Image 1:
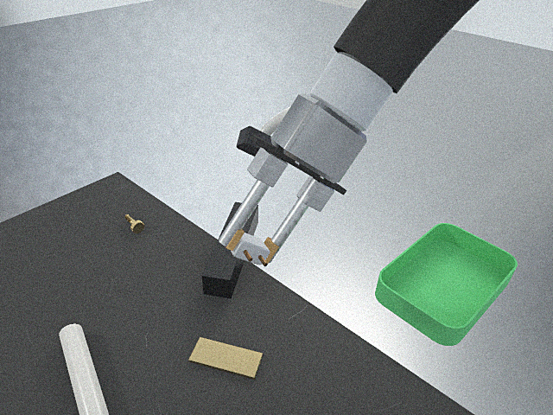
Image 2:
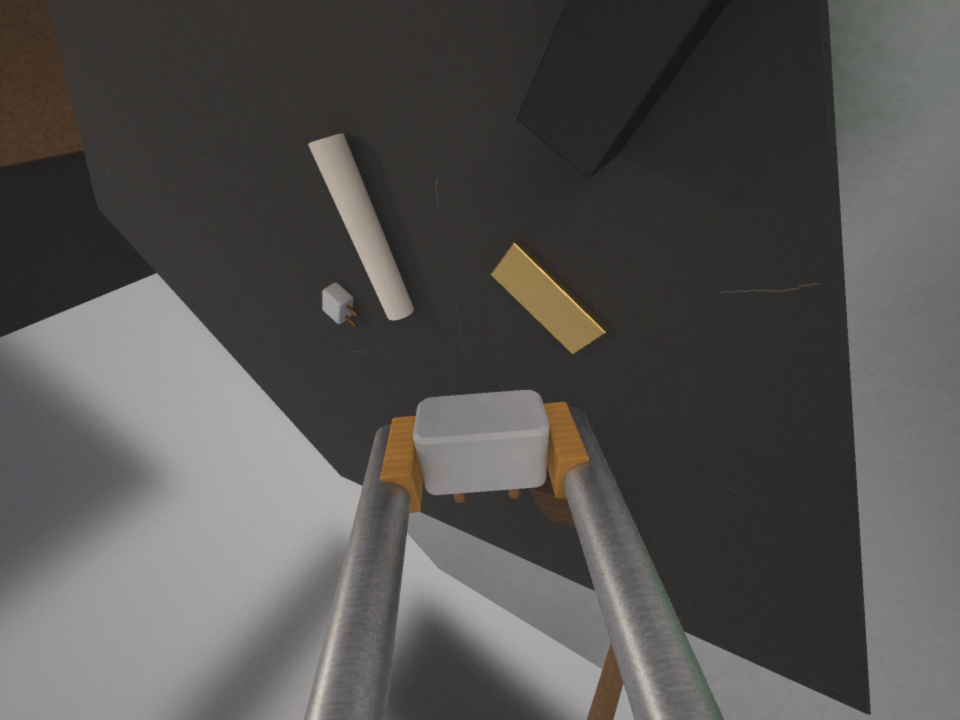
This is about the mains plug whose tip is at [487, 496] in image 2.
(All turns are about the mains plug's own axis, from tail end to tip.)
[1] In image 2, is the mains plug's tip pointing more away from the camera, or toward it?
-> away

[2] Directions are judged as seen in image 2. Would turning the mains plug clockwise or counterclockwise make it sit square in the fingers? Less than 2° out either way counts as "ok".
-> ok
